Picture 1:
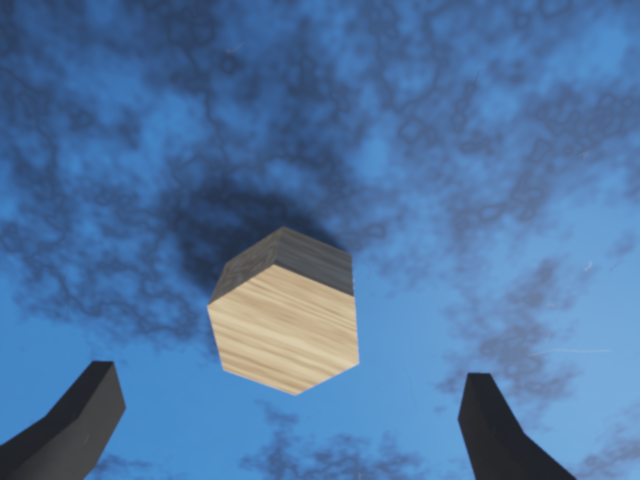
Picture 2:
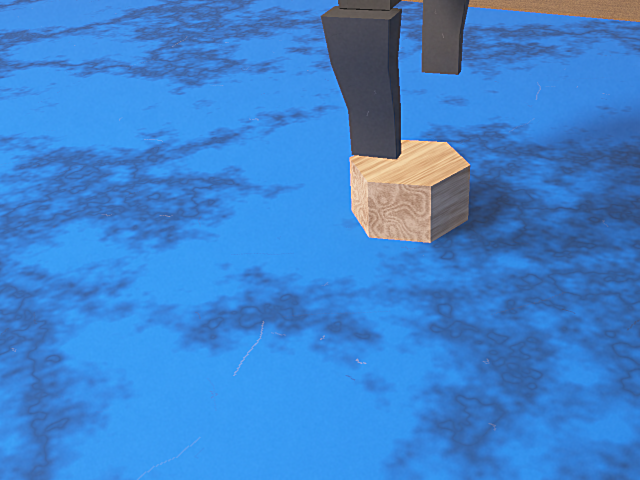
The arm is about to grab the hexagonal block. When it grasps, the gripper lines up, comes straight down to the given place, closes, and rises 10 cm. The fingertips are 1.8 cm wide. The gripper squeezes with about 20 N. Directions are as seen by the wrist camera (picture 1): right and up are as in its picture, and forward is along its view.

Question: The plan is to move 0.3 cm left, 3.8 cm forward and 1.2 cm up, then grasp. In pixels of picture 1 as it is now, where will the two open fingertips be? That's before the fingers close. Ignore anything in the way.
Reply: (160, 316) and (419, 324)

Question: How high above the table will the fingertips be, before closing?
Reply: 1.4 cm

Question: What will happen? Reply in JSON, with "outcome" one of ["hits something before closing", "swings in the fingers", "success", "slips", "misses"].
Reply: {"outcome": "success"}
